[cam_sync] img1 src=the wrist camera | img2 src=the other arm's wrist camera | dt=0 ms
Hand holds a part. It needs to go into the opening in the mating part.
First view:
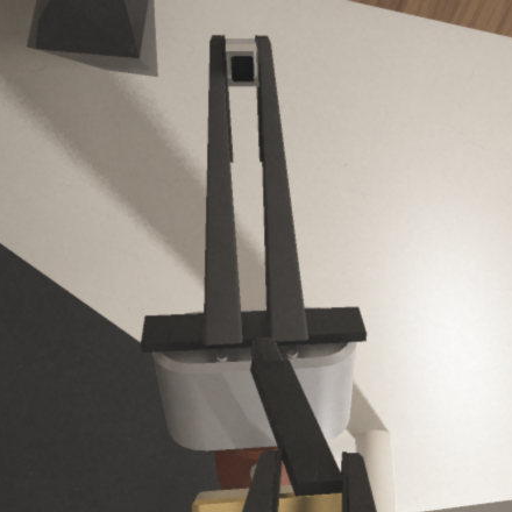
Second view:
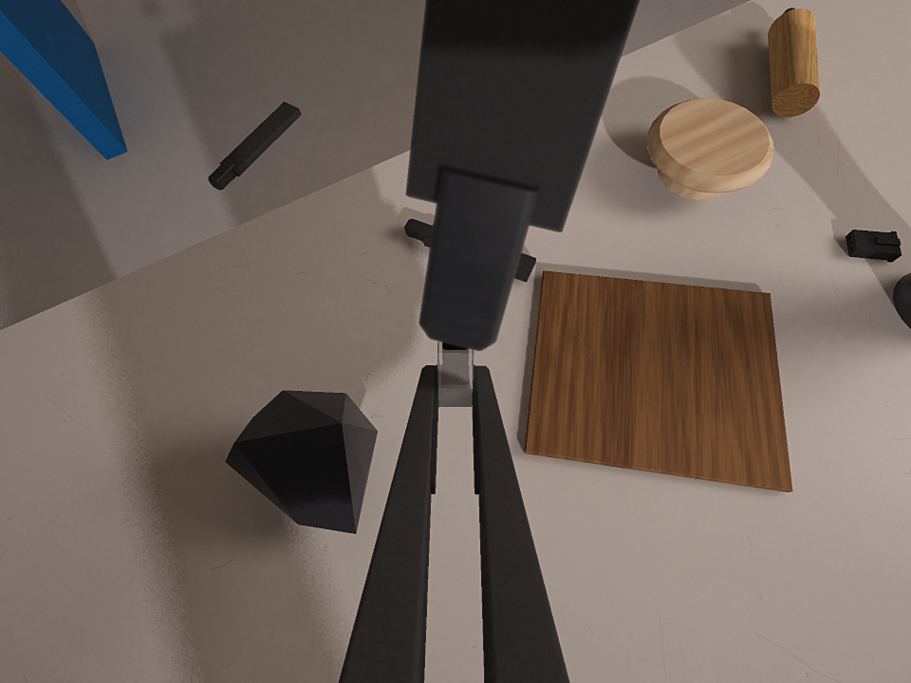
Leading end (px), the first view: (261, 344)
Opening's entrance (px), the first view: (242, 69)
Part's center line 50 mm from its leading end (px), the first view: (299, 439)
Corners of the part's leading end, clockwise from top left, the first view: (254, 337), (270, 337), (268, 351), (252, 351)
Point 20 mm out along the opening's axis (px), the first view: (244, 83)
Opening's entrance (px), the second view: (455, 341)
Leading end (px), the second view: (459, 328)
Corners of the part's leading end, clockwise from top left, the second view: (438, 305), (490, 318), (483, 352), (425, 338)
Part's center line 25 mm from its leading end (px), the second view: (525, 27)
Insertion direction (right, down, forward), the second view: [0.00, 0.75, 0.66]
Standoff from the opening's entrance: 62.4 mm
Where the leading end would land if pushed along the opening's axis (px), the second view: (456, 589)
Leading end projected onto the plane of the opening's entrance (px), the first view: (253, 259)

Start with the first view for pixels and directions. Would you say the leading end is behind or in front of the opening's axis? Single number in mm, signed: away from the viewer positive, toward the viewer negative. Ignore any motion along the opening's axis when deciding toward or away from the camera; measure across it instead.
69.3

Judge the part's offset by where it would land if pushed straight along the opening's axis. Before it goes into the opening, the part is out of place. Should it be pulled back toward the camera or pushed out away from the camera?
Pulled back

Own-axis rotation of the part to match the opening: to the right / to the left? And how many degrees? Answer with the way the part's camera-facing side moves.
Left, 10°

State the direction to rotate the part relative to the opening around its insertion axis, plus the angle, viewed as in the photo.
counterclockwise, 10°

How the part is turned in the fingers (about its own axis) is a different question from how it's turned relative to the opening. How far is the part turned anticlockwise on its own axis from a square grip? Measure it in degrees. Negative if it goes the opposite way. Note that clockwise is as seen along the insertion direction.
-10

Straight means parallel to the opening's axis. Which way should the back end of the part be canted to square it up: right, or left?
It should be canted left.

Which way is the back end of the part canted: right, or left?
It's canted right.

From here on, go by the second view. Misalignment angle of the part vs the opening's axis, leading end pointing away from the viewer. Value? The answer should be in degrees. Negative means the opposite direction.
-2
